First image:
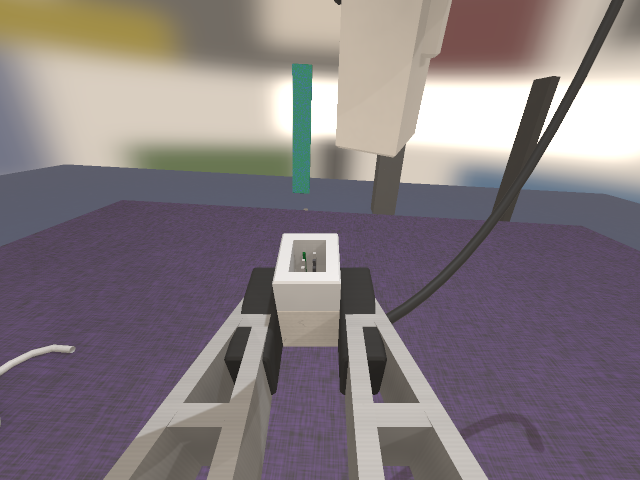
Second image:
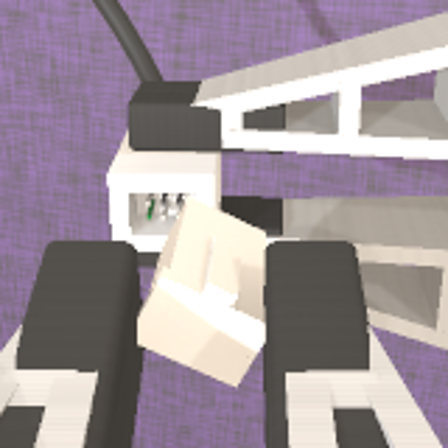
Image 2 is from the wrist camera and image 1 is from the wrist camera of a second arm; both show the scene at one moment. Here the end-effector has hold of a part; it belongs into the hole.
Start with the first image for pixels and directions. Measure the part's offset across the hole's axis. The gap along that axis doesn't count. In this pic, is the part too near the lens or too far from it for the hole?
Too near

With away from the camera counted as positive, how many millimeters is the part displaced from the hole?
-9.8 mm

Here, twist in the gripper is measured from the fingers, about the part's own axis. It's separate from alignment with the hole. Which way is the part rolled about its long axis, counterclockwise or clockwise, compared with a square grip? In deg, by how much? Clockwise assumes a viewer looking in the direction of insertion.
Clockwise, 26.6 deg

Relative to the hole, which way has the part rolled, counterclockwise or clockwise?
Clockwise
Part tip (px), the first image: (377, 141)
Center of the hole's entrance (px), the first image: (308, 254)
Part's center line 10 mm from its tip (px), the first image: (389, 48)
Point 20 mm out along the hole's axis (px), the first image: (304, 172)
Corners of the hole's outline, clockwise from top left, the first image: (293, 240), (326, 240), (326, 271), (288, 271)
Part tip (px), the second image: (214, 238)
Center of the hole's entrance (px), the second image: (162, 214)
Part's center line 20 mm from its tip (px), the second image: (200, 328)
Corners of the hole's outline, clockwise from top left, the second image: (127, 192), (195, 192), (196, 236), (130, 236)
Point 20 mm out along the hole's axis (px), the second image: (145, 277)
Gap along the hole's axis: 28.9 mm
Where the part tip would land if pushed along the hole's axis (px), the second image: (223, 153)
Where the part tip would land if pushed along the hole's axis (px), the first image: (360, 288)
